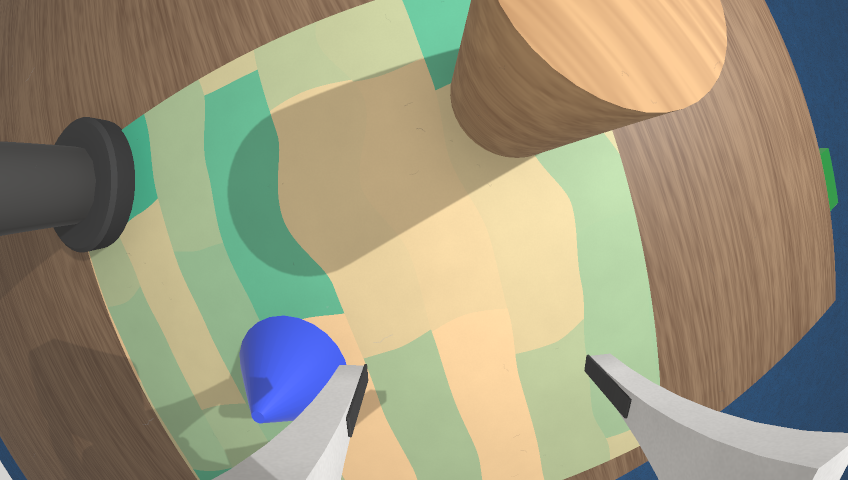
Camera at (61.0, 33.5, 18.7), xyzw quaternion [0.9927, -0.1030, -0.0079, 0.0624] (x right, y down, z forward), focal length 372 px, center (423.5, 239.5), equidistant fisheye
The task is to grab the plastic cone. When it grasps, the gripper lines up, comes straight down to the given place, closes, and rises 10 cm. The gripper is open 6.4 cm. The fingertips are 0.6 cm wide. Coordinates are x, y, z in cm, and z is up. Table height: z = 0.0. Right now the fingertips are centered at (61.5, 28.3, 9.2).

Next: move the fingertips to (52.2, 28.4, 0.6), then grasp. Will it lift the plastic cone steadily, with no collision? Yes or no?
No

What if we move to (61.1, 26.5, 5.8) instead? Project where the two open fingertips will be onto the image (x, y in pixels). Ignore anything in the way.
(383, 373) and (546, 367)

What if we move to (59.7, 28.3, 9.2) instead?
(311, 379) and (529, 378)
